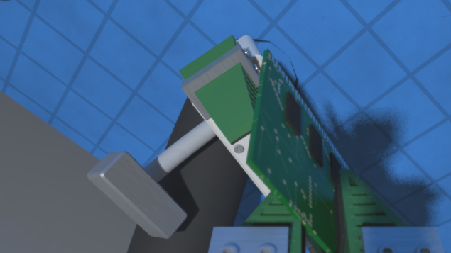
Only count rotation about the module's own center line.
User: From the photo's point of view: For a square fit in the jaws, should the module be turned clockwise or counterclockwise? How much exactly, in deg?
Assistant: 31° clockwise
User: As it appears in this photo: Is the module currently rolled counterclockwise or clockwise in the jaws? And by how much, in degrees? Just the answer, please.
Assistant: 31° counterclockwise
